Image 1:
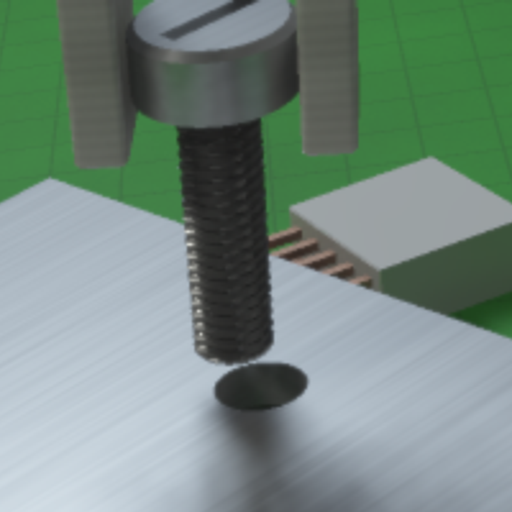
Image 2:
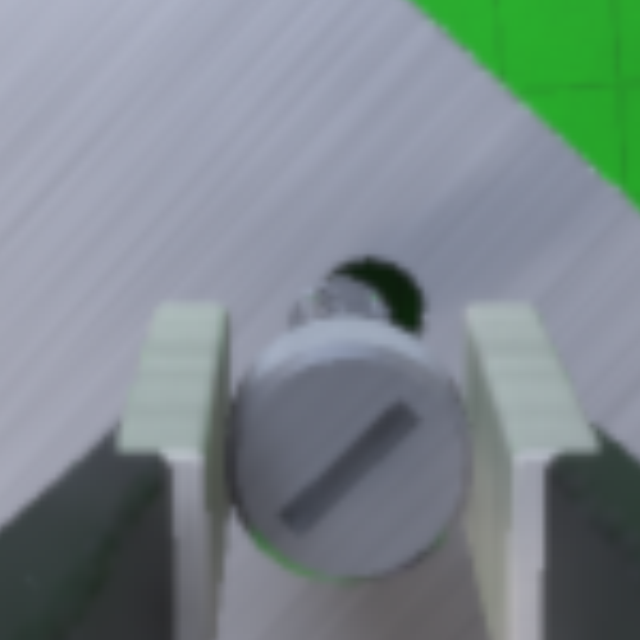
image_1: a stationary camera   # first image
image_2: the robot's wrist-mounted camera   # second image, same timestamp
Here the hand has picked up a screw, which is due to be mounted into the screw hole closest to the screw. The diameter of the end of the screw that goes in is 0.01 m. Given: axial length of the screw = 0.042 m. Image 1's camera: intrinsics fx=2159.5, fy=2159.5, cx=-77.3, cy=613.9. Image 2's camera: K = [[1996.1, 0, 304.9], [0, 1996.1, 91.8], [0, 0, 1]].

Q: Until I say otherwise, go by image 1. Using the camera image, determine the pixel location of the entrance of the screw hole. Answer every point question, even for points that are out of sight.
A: (260, 386)

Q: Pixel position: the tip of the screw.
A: (233, 345)

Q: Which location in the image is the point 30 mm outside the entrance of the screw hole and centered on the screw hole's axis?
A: (236, 160)

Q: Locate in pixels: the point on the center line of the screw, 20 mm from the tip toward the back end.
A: (223, 197)

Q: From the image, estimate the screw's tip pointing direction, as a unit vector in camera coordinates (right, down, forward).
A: [0.15, 0.77, 0.62]

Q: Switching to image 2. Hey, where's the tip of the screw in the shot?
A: (339, 327)

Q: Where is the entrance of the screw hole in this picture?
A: (368, 315)

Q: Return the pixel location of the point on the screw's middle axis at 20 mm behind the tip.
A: (343, 385)

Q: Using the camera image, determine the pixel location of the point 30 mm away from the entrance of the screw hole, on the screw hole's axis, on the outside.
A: (364, 387)

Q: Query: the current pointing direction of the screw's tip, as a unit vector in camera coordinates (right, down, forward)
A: [0.00, -0.14, 0.99]

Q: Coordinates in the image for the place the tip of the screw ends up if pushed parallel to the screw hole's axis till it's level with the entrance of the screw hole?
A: (341, 314)

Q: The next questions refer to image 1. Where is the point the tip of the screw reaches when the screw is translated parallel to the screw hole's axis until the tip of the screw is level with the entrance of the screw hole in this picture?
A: (238, 387)

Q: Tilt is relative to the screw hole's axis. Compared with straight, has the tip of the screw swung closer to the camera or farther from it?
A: farther

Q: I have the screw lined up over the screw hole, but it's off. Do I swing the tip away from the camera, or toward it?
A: Toward the camera.

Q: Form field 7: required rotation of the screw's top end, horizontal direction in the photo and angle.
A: Left, 2.2°

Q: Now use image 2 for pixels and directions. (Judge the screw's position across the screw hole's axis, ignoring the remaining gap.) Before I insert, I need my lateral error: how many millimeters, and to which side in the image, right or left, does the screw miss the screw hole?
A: 3 mm, left

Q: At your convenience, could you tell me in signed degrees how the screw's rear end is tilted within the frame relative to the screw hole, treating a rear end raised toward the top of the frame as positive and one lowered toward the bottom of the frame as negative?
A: -2.5°

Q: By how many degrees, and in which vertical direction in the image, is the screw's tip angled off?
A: 2.5° up
